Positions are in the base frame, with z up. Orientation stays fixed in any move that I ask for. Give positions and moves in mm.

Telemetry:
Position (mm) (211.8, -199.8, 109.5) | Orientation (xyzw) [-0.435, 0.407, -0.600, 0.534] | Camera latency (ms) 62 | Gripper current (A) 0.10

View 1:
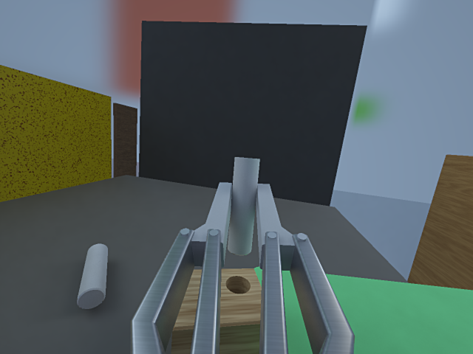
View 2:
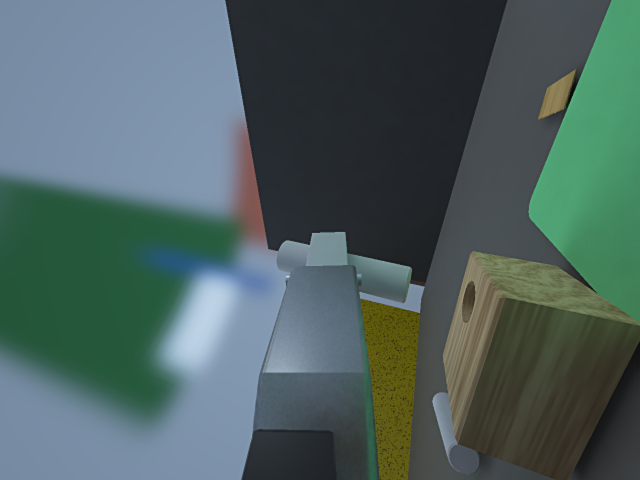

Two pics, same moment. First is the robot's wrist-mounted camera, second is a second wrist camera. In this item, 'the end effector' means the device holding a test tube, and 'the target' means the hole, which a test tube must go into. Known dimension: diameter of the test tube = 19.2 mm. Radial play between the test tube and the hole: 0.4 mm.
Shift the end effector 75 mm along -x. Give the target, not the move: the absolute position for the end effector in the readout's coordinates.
(136.8, -199.8, 109.5)
